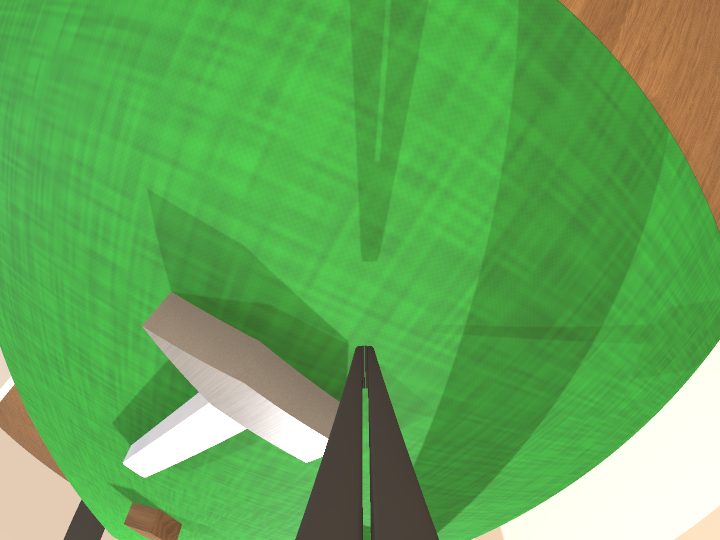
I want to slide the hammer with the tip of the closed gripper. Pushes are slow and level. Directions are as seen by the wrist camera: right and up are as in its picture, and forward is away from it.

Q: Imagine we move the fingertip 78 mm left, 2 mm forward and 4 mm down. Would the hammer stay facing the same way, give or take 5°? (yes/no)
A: no

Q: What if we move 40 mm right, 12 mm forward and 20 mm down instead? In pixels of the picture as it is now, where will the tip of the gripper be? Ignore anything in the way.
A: [455, 384]

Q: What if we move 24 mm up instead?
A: [364, 287]

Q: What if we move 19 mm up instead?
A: [364, 300]
